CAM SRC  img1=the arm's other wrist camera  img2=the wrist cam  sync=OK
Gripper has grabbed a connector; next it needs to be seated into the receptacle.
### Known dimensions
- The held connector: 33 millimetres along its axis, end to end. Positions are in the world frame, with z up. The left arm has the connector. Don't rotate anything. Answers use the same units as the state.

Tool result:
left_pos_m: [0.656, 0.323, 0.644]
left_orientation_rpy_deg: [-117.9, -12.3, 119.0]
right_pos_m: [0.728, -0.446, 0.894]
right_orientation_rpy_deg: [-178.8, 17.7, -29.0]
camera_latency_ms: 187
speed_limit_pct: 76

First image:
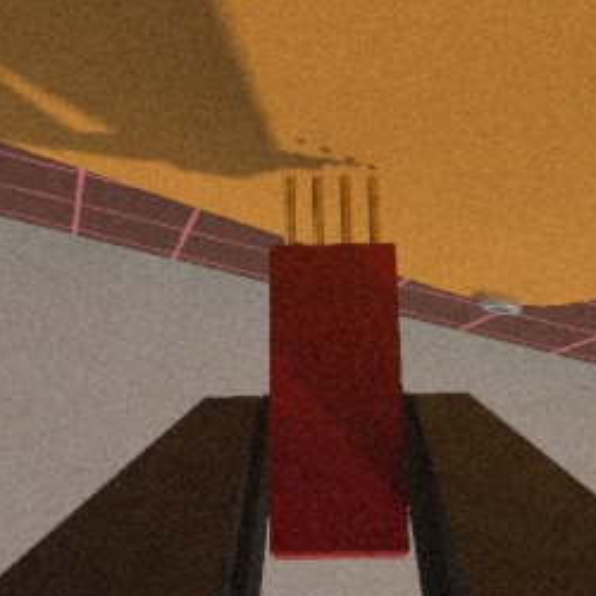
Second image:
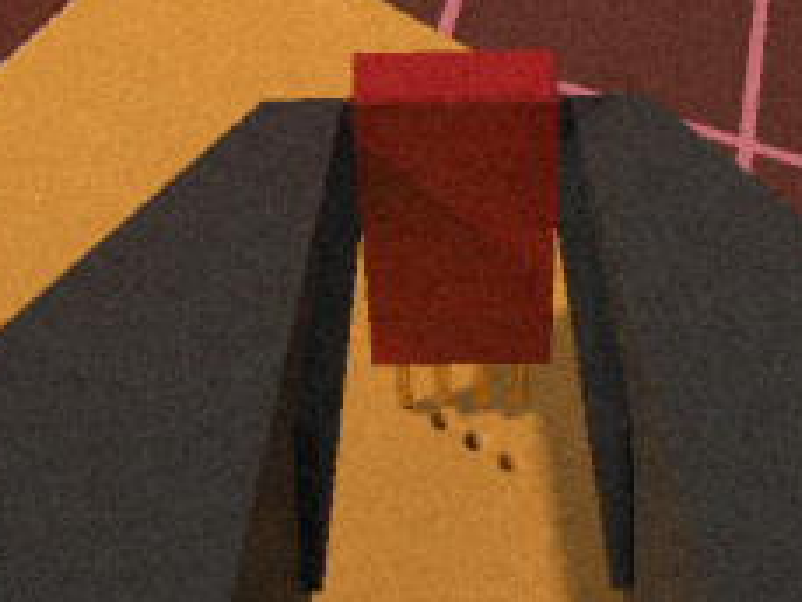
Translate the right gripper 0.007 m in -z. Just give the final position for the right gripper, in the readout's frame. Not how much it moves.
[0.728, -0.446, 0.887]
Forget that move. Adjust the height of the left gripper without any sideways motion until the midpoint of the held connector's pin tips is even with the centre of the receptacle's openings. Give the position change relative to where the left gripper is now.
[0.000, 0.000, -0.002]
